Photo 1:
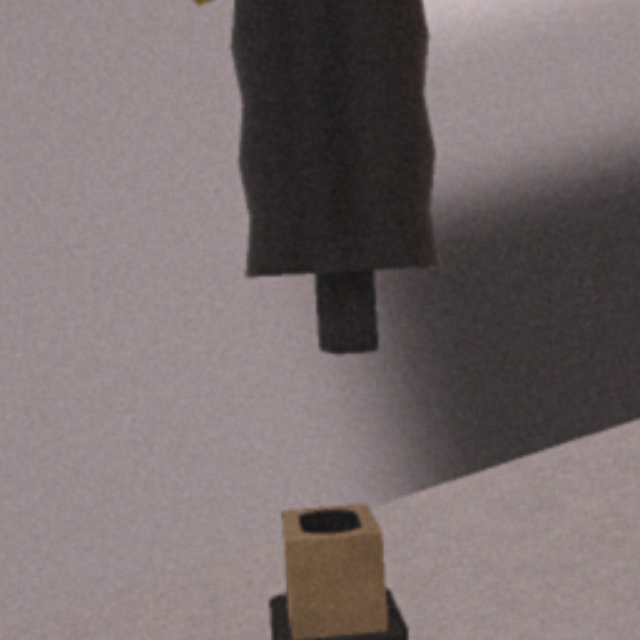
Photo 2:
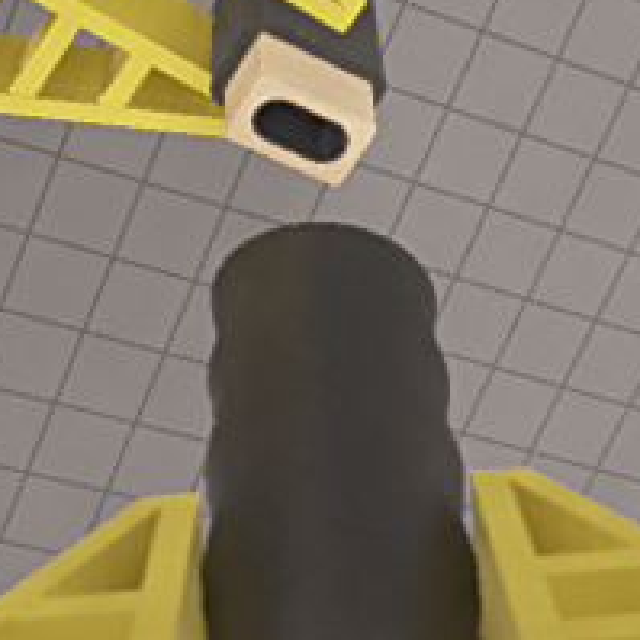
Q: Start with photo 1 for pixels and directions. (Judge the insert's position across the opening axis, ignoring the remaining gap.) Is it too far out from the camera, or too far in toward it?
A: Too far out from the camera, 3.2 mm.
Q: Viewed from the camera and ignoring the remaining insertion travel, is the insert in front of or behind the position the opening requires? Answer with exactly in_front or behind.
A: behind
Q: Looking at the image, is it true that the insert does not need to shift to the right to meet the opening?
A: Yes
